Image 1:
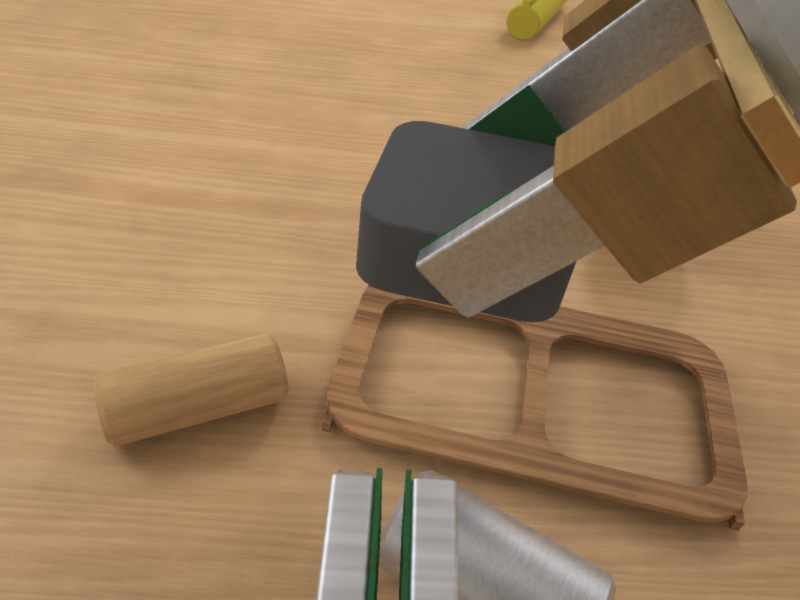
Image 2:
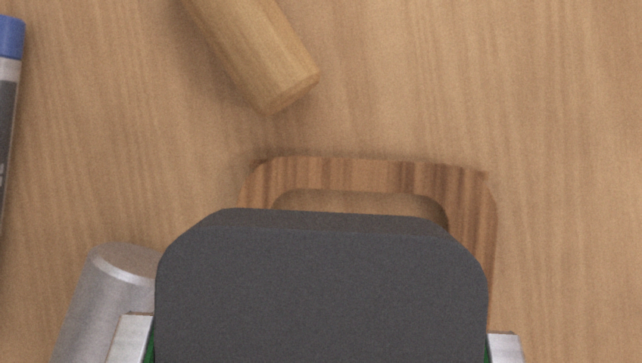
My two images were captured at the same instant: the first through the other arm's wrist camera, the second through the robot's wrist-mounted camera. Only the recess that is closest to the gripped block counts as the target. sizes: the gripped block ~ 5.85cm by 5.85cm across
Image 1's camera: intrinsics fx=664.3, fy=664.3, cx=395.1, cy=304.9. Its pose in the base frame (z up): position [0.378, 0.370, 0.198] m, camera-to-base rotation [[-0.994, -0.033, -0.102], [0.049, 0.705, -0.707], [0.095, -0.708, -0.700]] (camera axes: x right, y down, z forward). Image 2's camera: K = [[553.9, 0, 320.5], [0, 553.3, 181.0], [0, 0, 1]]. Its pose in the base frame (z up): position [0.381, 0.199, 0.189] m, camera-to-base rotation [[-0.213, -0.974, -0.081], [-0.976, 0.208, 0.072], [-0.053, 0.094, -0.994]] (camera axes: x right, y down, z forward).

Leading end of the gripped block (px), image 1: [465, 245]
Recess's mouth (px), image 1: [448, 362]
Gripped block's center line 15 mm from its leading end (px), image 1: [474, 203]
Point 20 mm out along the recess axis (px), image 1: [456, 326]
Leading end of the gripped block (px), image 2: [318, 343]
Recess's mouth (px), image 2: [354, 280]
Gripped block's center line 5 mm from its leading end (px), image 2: [318, 352]
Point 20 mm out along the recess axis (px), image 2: [355, 298]
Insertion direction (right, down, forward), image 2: [0.05, -0.09, 0.99]
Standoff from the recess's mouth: 63.8 mm
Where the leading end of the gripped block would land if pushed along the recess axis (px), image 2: [329, 269]
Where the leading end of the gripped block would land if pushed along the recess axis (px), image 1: [436, 377]
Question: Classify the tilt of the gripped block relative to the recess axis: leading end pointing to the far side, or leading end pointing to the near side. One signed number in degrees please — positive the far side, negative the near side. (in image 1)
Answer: -2
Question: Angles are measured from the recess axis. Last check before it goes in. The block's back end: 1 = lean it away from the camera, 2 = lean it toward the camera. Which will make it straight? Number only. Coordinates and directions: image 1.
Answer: 2
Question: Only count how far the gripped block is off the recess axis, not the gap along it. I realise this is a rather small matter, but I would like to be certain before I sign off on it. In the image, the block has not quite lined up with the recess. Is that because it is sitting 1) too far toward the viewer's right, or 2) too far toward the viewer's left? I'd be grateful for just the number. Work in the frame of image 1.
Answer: 2
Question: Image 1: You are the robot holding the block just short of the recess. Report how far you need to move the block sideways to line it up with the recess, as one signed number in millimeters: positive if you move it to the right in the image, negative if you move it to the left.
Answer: +3.1 mm
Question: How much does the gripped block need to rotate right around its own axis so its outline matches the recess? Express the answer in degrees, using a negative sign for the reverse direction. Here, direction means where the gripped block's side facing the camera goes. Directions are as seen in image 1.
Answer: 0
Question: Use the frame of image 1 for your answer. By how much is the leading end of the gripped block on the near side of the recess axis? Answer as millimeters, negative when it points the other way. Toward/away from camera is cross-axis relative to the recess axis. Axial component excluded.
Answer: 8.6
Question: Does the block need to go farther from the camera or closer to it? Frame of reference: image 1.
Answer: Farther from the camera, by 8.6 mm.
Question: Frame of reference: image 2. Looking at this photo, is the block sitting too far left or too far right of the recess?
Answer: It's sitting too far left.
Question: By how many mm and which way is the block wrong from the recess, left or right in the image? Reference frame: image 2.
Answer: 8.6 mm left
